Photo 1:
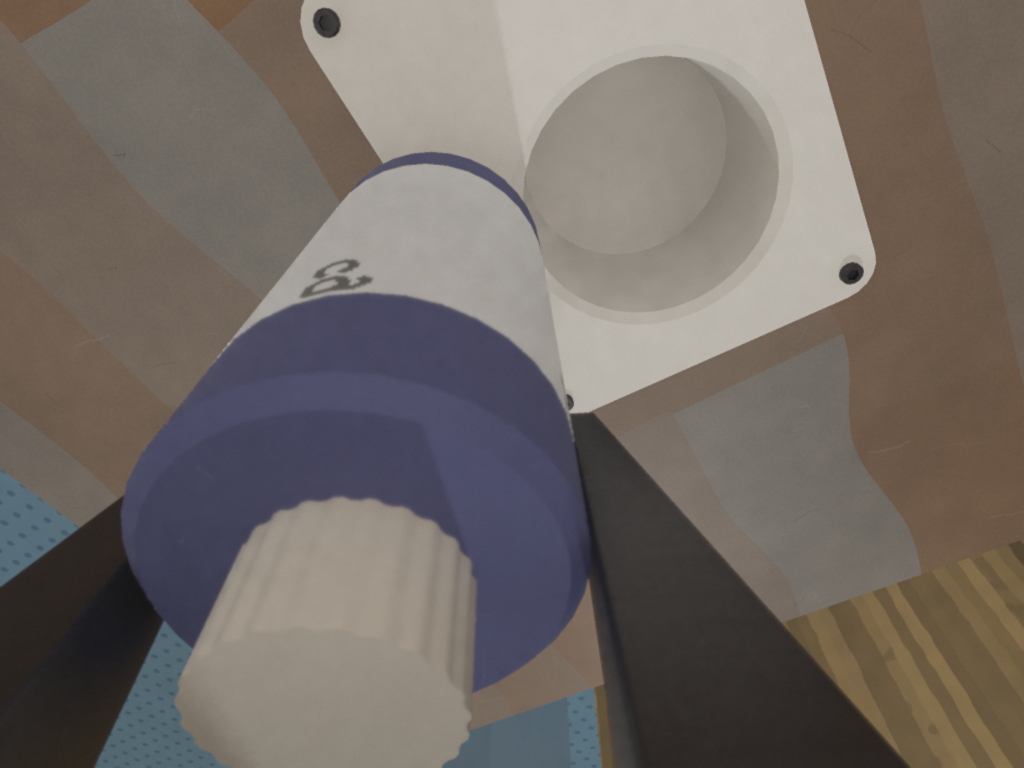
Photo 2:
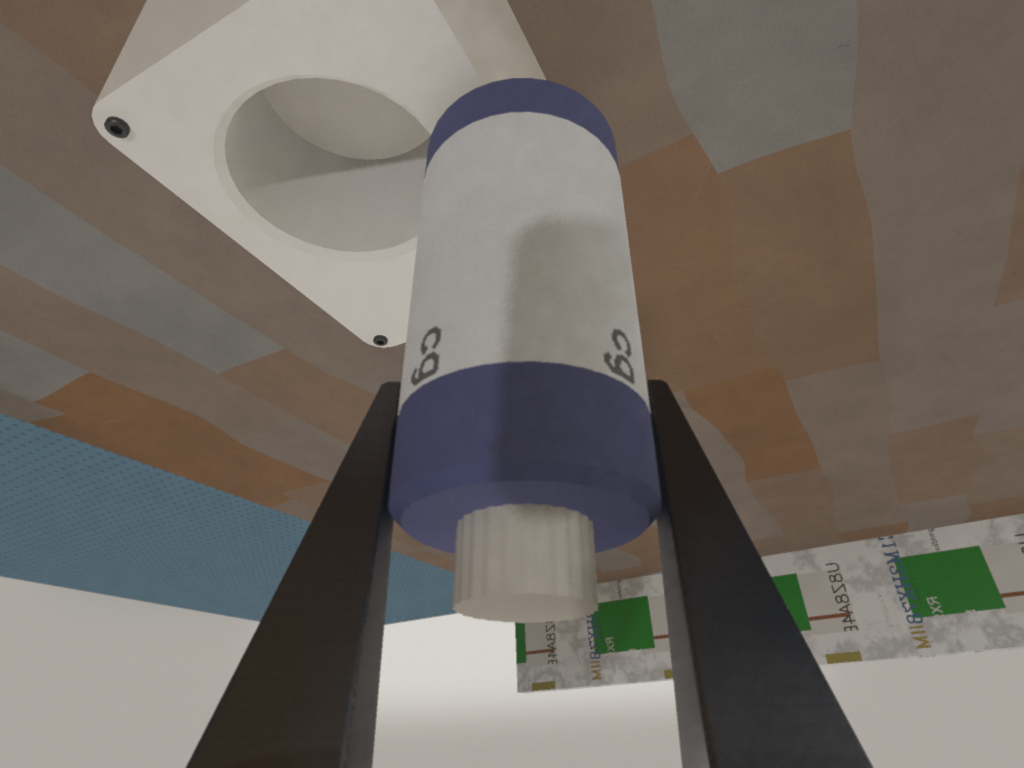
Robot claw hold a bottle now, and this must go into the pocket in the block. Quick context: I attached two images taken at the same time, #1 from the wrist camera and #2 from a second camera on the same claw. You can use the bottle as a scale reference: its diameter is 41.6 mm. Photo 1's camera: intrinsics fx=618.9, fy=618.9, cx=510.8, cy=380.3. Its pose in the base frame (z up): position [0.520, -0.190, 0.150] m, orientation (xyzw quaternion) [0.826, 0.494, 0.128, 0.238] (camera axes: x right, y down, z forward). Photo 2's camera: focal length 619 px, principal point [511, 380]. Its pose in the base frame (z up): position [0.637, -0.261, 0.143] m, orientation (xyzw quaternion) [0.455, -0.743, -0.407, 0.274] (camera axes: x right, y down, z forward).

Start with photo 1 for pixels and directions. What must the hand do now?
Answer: Swing the bottle's back end 2 degrees left, pivoting on its leading end. Move the bottle 43 mm right and 7 mm towards the camera. Then push it straight in.
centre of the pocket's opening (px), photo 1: [650, 200]
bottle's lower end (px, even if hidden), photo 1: [438, 256]
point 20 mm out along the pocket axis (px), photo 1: [670, 232]
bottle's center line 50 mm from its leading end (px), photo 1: [407, 384]
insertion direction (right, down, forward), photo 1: [0.02, -0.52, 0.85]
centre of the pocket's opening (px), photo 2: [339, 183]
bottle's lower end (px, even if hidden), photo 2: [521, 159]
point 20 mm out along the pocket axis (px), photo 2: [329, 246]
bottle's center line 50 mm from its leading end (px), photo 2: [523, 344]
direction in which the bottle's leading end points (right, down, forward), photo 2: [0.00, -0.86, 0.52]
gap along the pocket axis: 4 mm
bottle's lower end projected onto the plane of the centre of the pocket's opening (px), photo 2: [520, 148]
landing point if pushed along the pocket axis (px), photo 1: [440, 250]
